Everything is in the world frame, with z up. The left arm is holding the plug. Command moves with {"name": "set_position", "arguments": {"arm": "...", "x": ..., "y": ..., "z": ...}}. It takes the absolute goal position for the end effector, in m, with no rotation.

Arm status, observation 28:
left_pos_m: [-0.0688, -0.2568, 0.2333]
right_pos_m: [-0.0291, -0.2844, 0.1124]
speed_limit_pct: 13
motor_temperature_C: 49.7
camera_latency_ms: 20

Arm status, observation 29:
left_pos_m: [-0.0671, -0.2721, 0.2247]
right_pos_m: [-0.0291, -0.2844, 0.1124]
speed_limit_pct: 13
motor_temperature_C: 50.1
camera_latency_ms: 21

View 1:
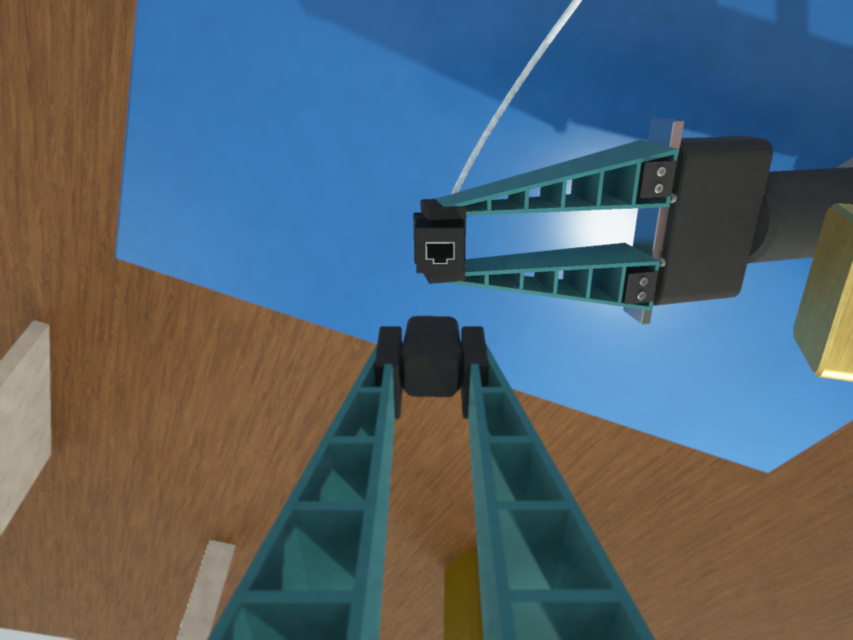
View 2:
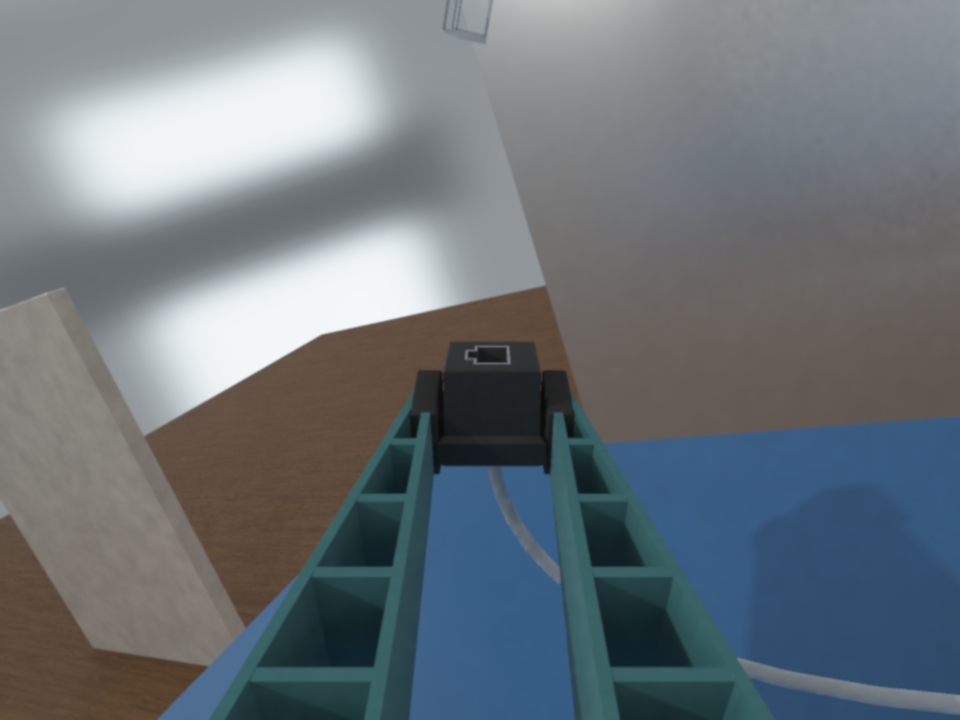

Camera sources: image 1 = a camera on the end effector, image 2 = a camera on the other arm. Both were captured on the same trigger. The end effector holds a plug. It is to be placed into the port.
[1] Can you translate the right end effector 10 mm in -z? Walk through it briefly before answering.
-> Now at [-0.0291, -0.2844, 0.1124]
Move by [0.0000, 0.0000, -0.0100]
x: -0.0291 + 0.0000 = -0.0291
y: -0.2844 + 0.0000 = -0.2844
z: 0.1124 - 0.0100 = 0.1024
Answer: {"name": "set_position", "arguments": {"arm": "right", "x": -0.0291, "y": -0.2844, "z": 0.1024}}
